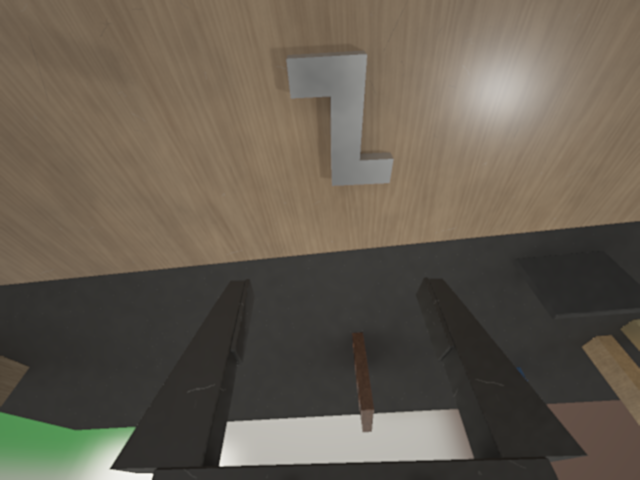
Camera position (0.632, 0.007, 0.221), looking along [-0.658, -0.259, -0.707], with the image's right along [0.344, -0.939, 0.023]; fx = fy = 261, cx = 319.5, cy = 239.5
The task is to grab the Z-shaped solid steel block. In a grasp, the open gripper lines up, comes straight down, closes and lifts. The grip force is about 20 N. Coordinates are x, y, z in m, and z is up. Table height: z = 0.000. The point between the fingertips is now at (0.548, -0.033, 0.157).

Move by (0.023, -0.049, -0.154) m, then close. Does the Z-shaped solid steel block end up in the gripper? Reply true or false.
false

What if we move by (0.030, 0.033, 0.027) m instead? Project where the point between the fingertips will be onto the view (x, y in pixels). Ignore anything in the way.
(267, 285)

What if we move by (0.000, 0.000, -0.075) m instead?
(328, 186)

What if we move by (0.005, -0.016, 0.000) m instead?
(375, 287)

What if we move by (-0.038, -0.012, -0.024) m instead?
(328, 292)
